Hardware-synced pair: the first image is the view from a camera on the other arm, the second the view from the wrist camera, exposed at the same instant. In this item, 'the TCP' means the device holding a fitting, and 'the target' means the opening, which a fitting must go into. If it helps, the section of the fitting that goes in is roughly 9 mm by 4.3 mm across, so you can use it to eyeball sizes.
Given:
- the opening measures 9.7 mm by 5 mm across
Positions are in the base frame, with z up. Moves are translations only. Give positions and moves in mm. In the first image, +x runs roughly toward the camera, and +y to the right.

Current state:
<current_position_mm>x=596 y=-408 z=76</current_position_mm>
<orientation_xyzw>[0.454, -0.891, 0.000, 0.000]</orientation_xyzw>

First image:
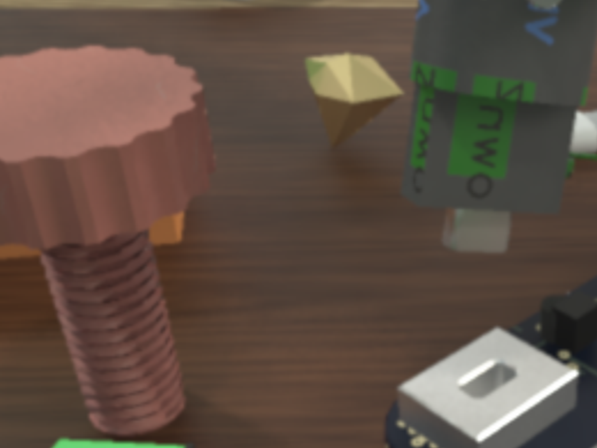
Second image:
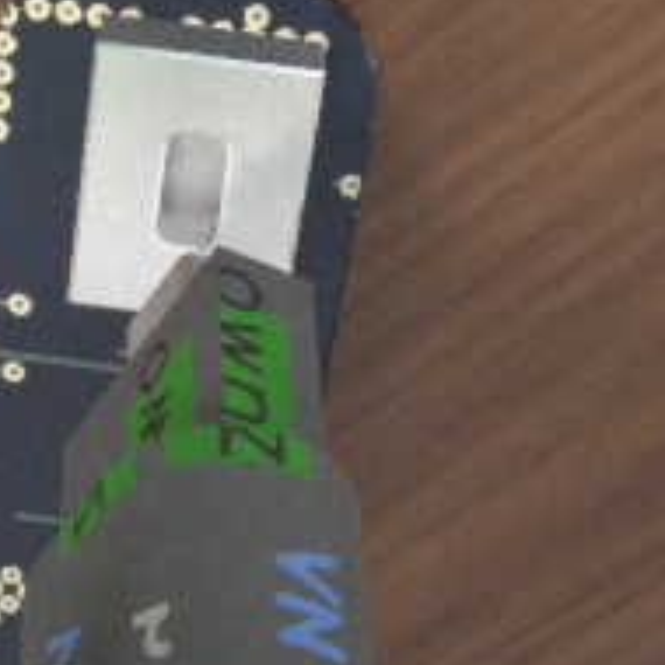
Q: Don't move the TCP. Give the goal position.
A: x=596 y=-408 z=76
